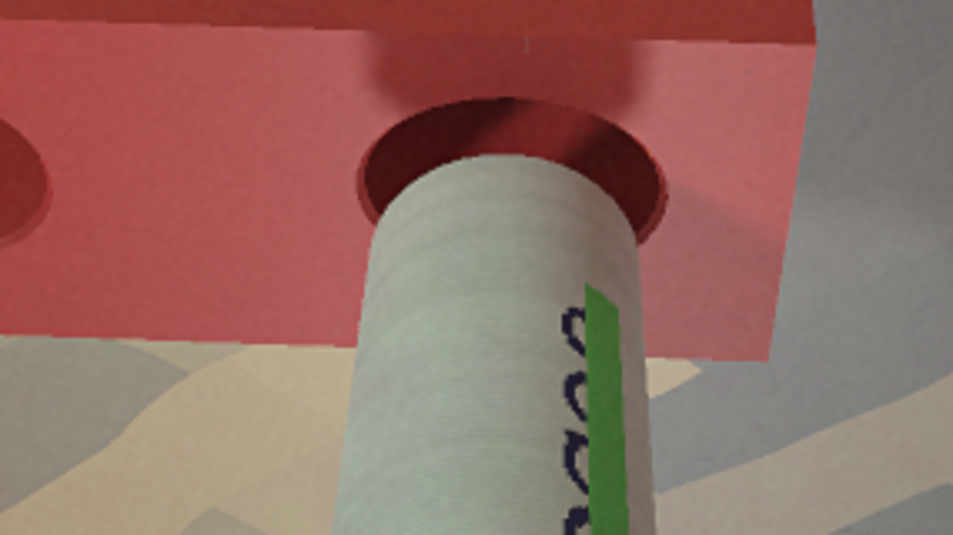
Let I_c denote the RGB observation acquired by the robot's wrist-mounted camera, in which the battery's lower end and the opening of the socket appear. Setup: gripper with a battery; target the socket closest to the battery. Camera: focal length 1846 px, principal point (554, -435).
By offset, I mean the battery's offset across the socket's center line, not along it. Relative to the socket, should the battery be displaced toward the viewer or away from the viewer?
Away from the viewer
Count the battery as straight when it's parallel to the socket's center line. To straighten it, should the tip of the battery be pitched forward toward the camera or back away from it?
The tip should be pitched forward toward the camera.
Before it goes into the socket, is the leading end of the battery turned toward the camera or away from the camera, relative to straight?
away
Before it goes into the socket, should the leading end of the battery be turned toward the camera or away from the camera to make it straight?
toward
